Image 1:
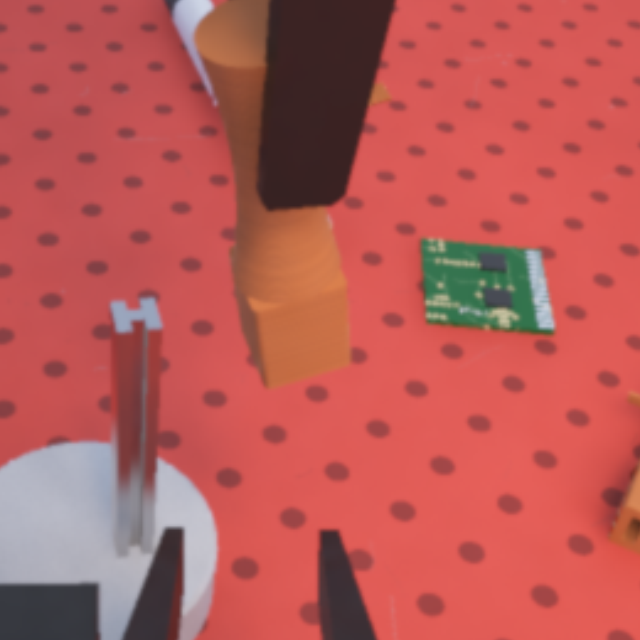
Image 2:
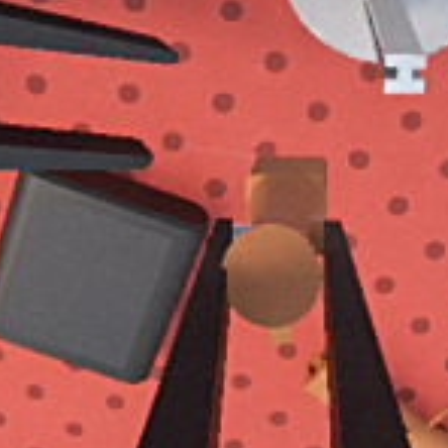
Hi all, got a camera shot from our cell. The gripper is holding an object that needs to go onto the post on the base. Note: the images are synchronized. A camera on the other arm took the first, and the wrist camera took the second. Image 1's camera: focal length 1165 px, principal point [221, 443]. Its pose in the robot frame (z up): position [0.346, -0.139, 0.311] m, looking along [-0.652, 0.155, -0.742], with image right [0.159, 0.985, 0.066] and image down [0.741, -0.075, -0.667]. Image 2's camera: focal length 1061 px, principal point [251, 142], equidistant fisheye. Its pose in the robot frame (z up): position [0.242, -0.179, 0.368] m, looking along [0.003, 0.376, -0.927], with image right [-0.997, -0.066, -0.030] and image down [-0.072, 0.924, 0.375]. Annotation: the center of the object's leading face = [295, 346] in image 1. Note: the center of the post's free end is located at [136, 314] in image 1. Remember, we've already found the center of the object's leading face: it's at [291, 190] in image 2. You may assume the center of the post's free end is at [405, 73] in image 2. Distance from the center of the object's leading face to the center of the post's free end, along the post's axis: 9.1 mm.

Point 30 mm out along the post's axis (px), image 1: [138, 142]
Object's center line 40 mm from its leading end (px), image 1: [268, 107]
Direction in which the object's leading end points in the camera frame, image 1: [0.12, 0.58, 0.80]
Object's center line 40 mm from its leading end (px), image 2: [276, 255]
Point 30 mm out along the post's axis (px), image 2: [426, 137]
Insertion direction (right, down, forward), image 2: [0.03, -0.37, 0.93]
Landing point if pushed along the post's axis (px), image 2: [291, 169]
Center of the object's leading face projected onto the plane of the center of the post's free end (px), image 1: [287, 393]
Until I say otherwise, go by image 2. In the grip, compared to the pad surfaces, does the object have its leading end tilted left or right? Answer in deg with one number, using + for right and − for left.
3
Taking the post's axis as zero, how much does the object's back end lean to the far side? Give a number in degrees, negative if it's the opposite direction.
-12
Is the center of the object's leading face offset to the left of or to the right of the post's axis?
Left
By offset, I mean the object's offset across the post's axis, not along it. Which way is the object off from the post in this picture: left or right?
left
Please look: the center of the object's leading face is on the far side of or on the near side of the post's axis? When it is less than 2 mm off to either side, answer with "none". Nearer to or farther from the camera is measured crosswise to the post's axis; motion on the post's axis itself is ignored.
Far side
